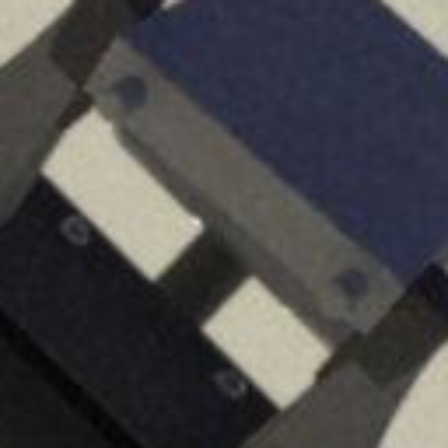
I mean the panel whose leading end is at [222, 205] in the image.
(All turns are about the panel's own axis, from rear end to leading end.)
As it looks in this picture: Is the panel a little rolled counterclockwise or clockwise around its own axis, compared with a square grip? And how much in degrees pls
Counterclockwise, 4.2°
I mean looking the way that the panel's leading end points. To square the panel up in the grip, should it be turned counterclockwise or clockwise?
Counterclockwise
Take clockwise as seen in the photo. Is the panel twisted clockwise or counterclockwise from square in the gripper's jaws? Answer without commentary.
Counterclockwise
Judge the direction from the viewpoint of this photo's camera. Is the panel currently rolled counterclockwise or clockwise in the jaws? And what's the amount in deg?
Counterclockwise, 4.2°
